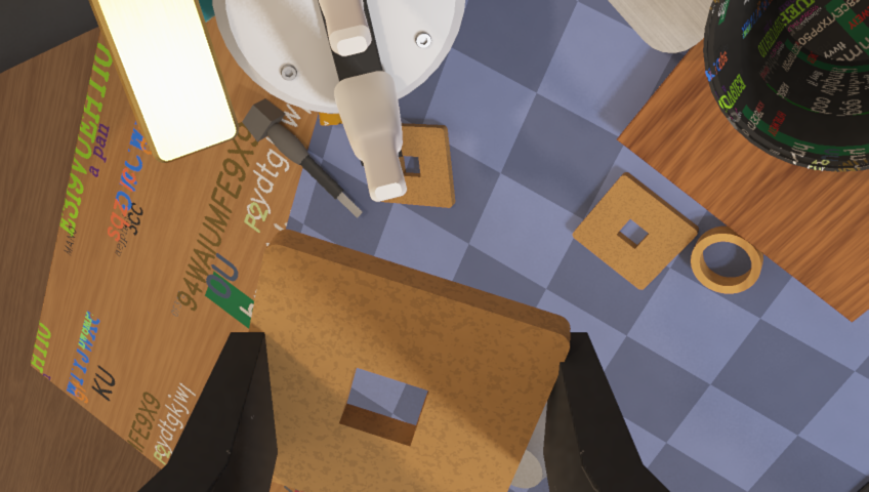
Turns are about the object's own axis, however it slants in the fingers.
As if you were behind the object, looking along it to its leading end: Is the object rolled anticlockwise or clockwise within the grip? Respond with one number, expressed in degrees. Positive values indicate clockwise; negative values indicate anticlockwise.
15

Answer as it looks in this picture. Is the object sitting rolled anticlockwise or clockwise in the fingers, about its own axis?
clockwise

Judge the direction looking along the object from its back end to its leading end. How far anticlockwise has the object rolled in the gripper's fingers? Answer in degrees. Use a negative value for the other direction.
-15
